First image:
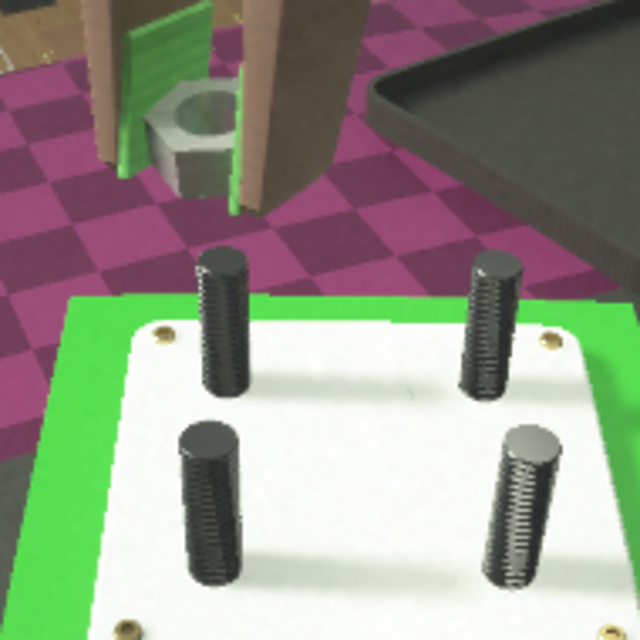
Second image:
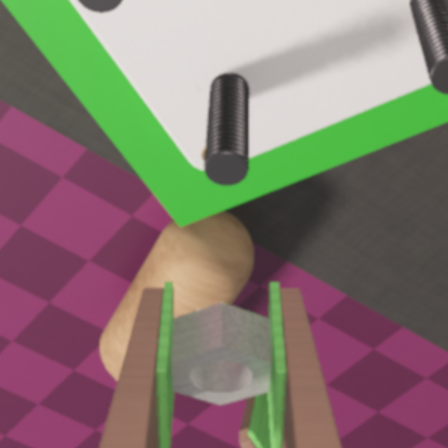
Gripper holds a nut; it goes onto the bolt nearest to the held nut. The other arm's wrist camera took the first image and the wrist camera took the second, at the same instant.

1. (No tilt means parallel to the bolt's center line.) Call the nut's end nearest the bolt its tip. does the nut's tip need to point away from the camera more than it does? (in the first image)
no
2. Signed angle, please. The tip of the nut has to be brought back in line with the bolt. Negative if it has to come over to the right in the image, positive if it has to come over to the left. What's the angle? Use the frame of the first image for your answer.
3°
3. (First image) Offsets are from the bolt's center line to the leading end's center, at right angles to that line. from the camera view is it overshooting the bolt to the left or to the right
to the right
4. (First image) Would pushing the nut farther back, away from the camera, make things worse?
Yes
